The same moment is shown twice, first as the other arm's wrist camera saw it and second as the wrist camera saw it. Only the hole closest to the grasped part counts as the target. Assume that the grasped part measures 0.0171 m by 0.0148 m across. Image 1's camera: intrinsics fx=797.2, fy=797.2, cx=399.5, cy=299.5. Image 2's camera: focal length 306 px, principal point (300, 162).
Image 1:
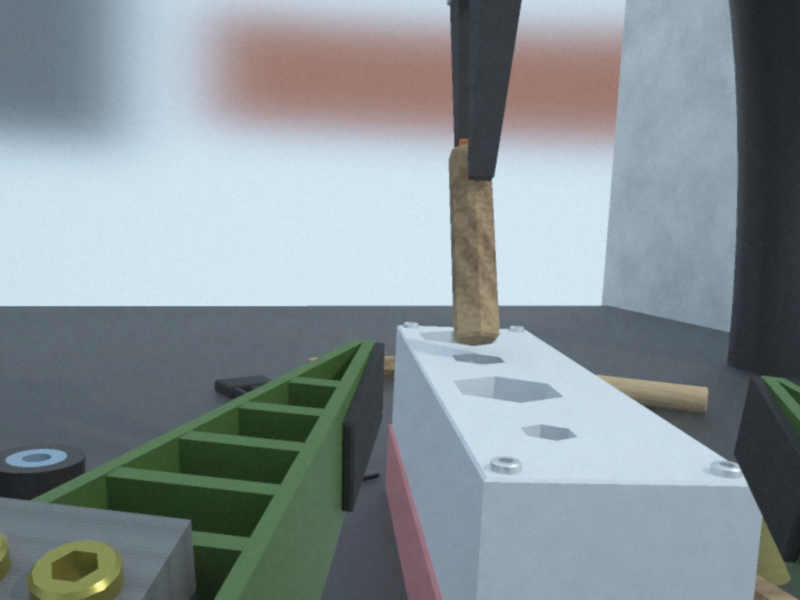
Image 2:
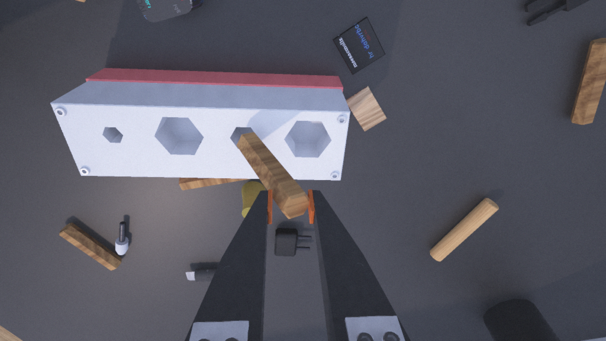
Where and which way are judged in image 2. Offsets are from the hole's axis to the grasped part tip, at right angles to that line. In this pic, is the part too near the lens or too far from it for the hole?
Too near

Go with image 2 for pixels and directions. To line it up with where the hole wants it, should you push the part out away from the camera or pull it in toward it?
Push out

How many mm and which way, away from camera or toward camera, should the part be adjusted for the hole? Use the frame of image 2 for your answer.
1.1 mm away from the camera.

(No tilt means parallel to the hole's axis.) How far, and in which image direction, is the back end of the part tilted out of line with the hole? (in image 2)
25° to the right

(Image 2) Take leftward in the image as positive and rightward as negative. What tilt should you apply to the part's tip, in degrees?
-25°

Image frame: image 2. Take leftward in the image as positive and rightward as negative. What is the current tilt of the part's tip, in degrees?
25°

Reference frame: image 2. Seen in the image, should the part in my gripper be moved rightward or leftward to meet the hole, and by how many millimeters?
Leftward, 3.1 mm
